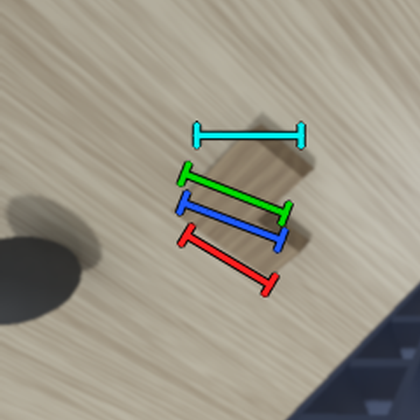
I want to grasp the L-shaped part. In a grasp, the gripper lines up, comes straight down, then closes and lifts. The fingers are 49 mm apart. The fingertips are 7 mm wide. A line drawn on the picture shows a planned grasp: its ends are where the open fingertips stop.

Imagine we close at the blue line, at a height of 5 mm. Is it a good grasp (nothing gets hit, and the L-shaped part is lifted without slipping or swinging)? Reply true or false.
false
